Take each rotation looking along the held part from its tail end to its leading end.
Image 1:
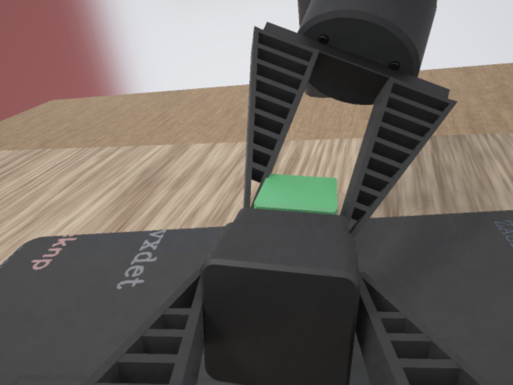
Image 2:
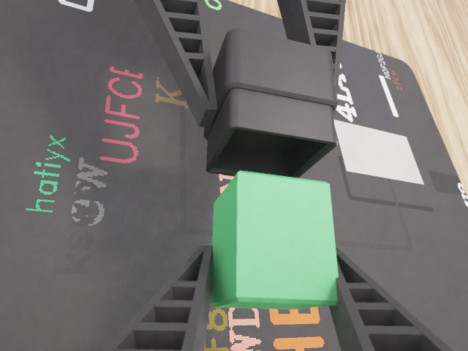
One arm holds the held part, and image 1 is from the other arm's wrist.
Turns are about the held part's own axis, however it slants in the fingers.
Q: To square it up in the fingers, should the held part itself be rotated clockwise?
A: No
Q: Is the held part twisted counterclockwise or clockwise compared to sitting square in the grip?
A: Clockwise
